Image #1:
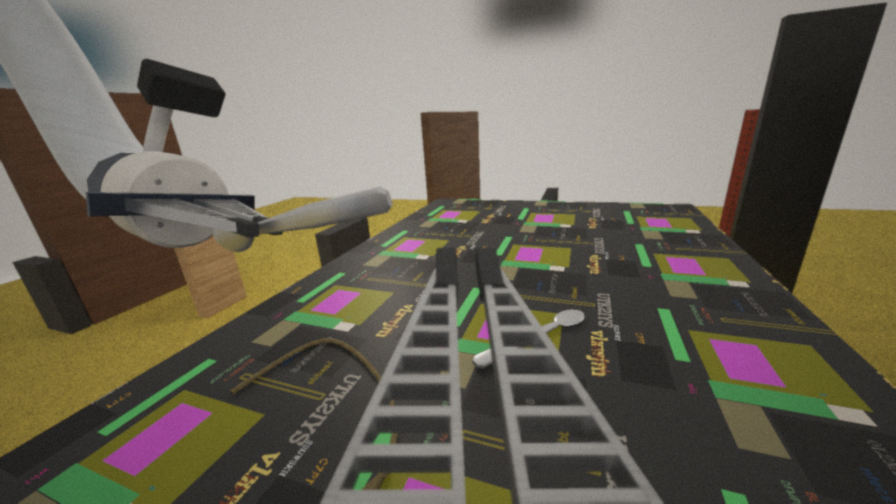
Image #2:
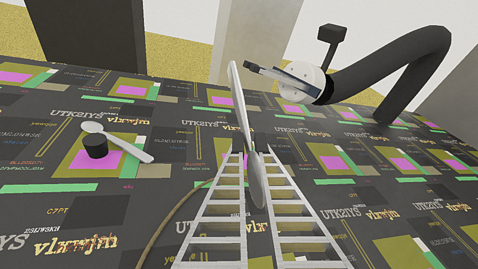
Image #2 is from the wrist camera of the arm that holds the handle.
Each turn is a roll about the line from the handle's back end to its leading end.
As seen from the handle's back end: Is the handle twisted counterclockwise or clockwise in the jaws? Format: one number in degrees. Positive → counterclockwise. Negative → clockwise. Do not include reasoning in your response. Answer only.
-15

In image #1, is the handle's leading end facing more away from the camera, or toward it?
toward

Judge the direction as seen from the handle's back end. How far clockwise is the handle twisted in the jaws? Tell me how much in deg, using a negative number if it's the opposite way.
+15

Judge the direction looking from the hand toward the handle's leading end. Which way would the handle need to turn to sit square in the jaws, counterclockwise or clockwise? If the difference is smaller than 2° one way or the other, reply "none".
counterclockwise

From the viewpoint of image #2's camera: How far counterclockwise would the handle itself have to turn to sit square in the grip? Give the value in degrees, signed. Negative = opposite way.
+15
